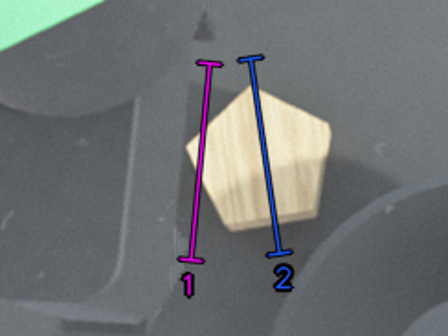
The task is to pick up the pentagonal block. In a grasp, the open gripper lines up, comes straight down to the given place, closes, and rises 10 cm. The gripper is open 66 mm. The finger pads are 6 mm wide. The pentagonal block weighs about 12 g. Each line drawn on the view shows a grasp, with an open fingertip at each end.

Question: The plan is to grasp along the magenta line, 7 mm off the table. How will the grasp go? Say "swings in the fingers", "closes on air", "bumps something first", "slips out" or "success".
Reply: slips out
